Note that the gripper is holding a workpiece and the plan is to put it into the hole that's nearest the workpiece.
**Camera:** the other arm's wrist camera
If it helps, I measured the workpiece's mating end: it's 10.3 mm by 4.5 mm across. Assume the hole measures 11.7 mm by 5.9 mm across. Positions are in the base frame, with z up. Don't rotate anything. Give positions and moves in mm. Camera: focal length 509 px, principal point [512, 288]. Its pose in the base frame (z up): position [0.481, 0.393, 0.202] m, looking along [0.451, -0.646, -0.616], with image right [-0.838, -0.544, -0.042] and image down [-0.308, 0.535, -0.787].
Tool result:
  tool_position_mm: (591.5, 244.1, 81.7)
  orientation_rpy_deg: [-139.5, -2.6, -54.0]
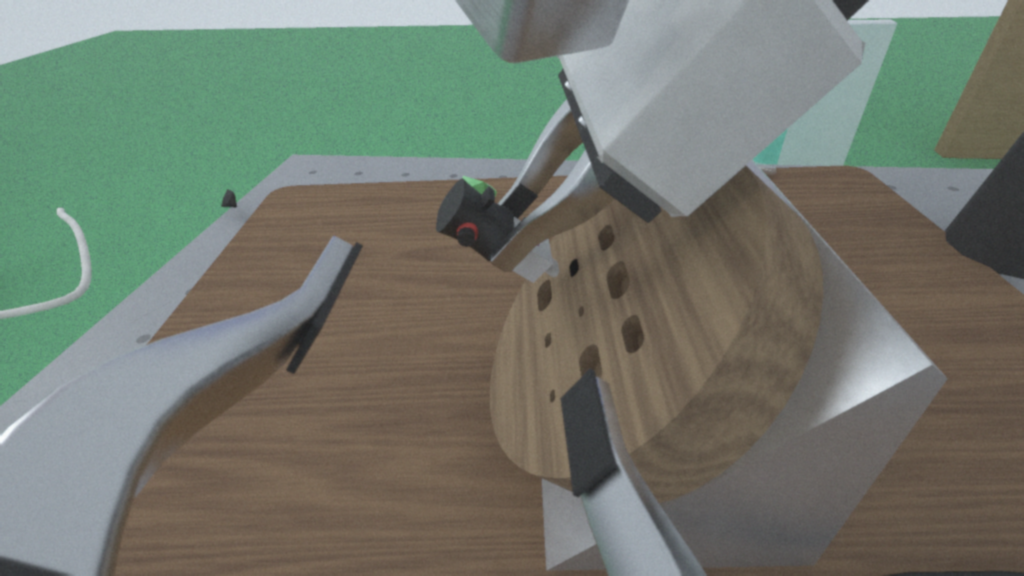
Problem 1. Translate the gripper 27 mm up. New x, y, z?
(591.5, 244.1, 108.7)
